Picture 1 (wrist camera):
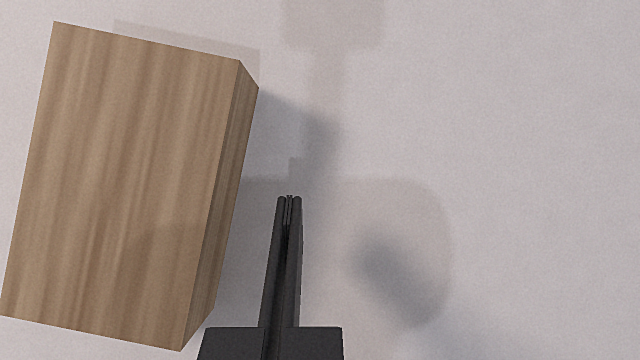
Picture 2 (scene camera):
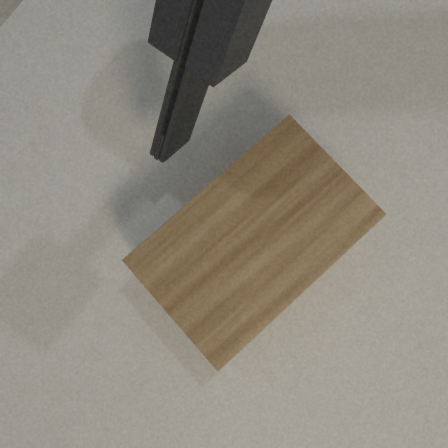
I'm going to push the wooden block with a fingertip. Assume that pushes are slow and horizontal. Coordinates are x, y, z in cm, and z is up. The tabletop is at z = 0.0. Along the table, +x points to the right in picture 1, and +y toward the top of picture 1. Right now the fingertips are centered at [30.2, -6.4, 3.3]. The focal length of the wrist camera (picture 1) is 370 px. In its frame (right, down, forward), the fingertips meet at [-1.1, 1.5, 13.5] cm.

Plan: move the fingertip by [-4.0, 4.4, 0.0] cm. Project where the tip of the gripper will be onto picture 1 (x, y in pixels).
[179, 100]

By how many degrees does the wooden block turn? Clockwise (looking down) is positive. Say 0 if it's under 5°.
-24

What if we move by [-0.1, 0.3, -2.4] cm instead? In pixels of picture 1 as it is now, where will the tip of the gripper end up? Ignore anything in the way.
[293, 207]

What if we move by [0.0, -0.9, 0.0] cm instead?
[291, 246]

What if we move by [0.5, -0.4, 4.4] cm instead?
[298, 259]

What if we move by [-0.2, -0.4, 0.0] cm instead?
[286, 231]
